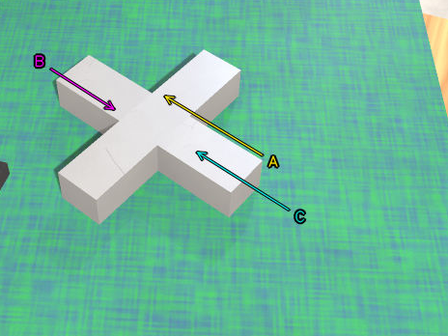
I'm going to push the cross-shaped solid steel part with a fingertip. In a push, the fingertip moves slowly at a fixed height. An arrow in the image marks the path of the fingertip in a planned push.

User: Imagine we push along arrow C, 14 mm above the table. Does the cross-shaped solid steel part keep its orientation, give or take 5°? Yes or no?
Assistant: Yes
